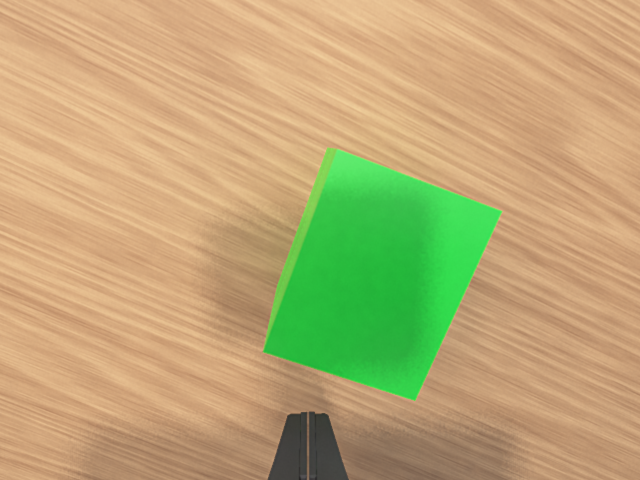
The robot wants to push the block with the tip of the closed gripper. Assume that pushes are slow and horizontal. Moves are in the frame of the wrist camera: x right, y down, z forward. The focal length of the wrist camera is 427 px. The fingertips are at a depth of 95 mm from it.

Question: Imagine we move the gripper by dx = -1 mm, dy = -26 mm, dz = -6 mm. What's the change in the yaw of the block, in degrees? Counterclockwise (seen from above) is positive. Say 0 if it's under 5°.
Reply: -13

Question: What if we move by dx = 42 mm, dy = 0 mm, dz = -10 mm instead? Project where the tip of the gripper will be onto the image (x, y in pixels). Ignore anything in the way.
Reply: [518, 444]

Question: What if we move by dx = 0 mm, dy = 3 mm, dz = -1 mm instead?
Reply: [307, 439]

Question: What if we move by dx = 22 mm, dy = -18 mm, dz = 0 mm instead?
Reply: [408, 340]

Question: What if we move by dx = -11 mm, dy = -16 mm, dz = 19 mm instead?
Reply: [269, 333]
